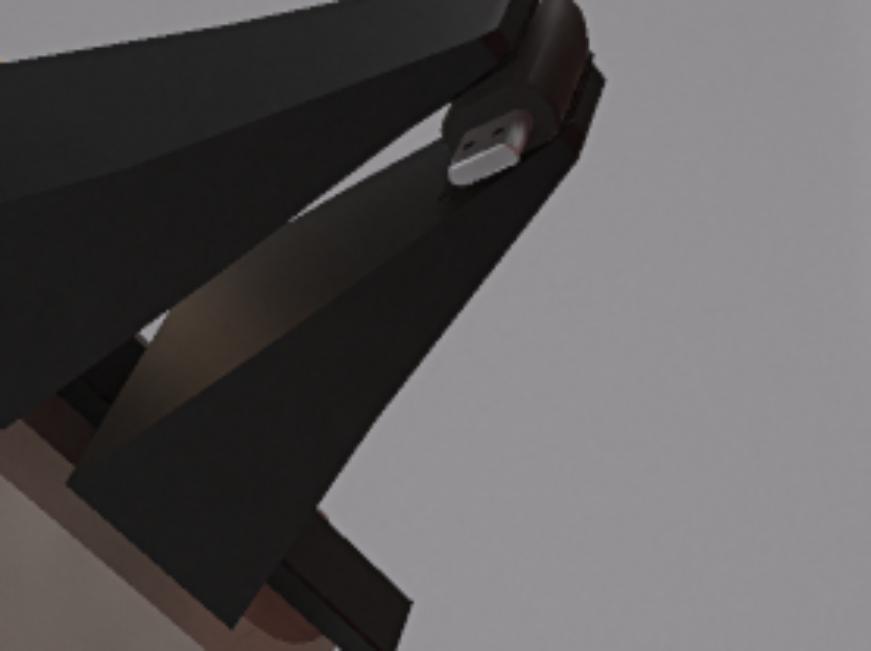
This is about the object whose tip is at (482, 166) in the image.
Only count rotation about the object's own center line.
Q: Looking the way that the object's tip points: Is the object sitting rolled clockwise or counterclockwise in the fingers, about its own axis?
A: counterclockwise
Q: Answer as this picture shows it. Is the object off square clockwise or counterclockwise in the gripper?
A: clockwise
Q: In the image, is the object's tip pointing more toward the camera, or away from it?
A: toward
